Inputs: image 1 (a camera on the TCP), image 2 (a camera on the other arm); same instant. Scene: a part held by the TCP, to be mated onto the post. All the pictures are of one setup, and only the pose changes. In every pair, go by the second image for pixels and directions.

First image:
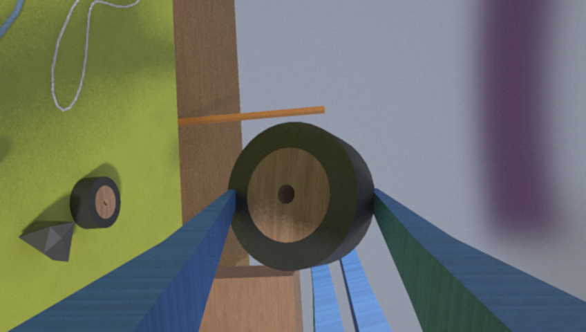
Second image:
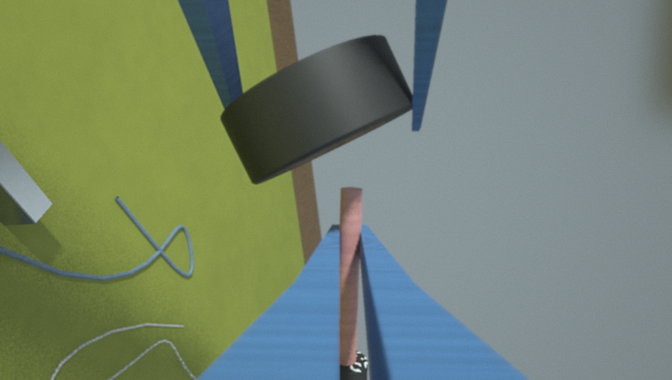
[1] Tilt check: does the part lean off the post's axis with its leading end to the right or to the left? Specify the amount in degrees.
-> Right, 28 deg
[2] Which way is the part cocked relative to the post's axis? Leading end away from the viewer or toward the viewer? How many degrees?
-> Toward, 7 deg
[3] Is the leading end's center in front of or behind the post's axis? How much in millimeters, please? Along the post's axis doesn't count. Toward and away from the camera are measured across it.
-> In front, 2 mm
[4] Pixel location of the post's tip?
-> (351, 189)

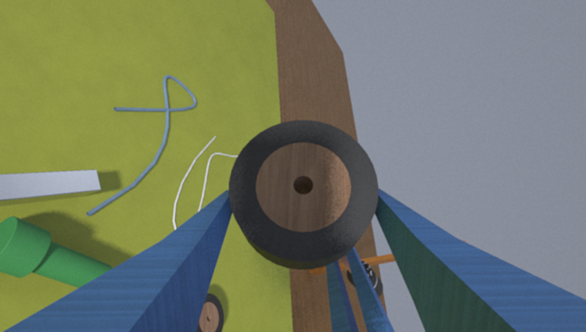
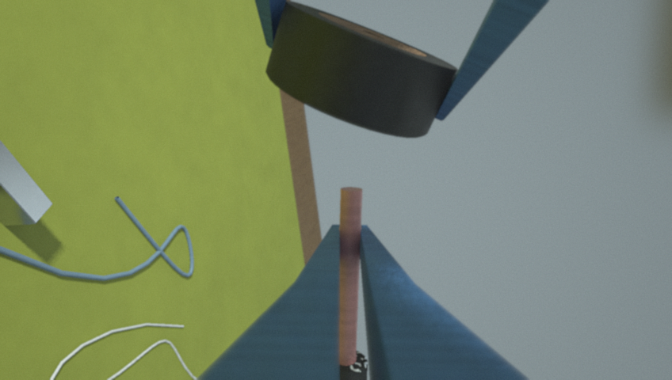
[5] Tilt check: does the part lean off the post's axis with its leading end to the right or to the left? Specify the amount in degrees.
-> Left, 19 deg
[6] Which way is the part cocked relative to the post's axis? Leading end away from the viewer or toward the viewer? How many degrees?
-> Away, 13 deg
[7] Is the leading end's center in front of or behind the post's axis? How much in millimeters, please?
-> Behind, 7 mm
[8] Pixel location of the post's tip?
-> (351, 189)

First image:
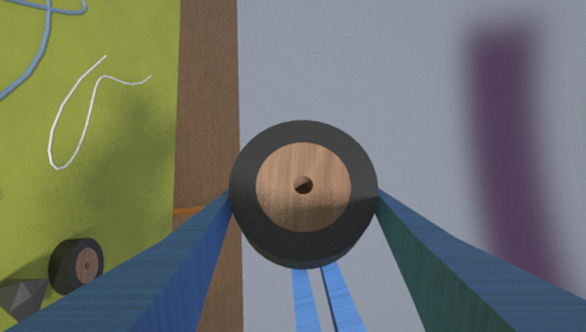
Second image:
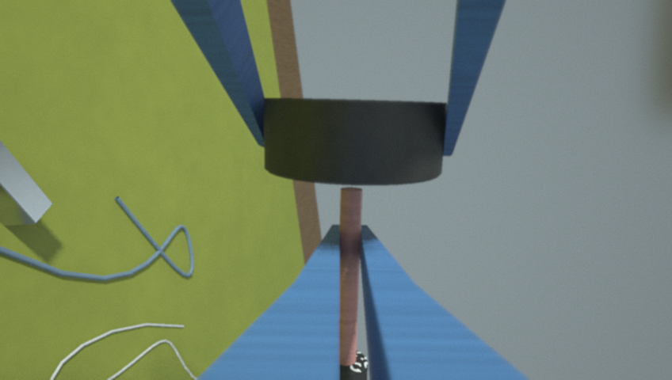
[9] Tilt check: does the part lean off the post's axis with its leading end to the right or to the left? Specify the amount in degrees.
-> 0 deg
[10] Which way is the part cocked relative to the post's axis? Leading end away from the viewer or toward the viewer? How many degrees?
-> 0 deg
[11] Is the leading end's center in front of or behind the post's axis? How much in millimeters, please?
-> 0 mm
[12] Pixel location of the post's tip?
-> (351, 189)

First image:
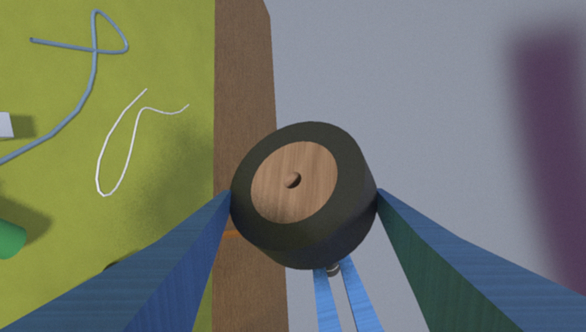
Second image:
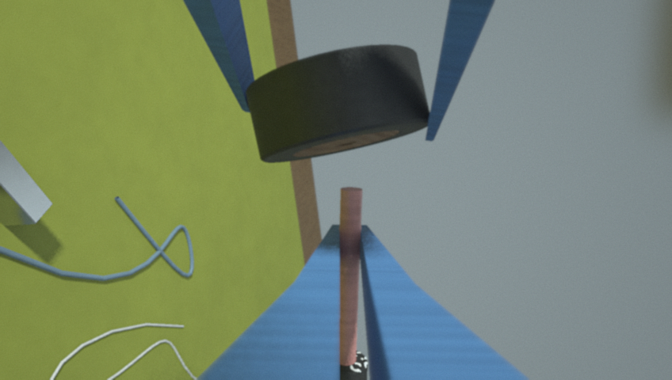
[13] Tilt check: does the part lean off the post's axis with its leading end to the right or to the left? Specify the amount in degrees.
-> Right, 14 deg
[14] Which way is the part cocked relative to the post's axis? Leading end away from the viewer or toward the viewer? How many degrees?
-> Toward, 11 deg
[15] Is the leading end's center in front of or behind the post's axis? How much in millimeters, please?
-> Behind, 3 mm
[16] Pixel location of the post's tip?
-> (351, 189)

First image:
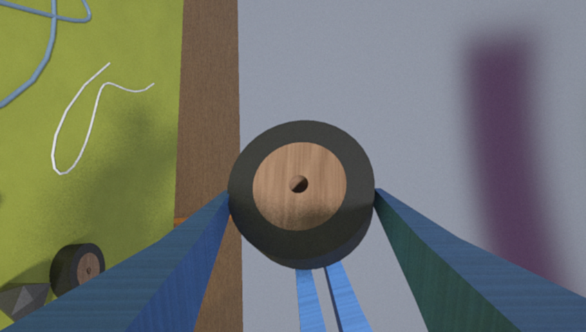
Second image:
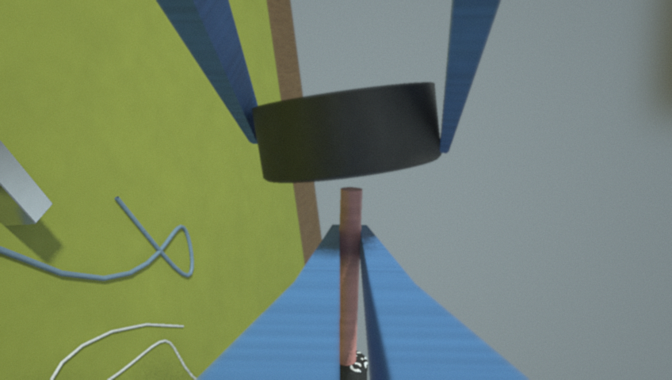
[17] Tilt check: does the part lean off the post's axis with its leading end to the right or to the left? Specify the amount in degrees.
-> Right, 9 deg
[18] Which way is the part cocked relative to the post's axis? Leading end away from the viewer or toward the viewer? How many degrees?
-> Toward, 2 deg
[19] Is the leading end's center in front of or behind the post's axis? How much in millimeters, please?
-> In front, 1 mm
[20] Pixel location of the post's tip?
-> (351, 189)

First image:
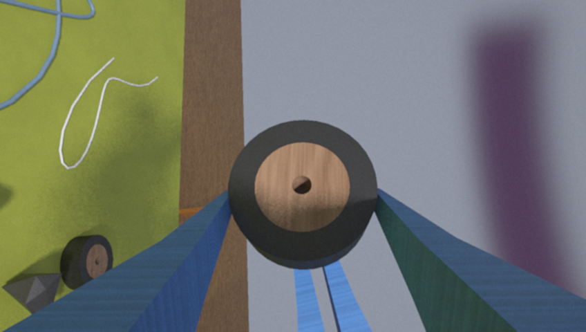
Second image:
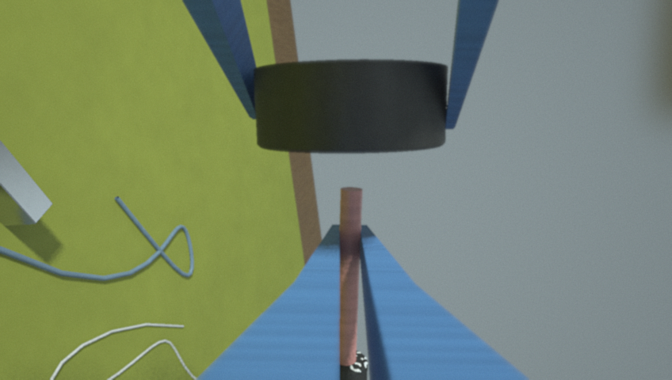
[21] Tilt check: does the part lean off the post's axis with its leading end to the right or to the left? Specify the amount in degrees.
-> Right, 2 deg
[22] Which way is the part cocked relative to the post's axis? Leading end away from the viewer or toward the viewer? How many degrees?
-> Toward, 1 deg
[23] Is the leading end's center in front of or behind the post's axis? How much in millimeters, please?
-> In front, 6 mm
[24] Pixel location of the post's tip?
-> (351, 189)
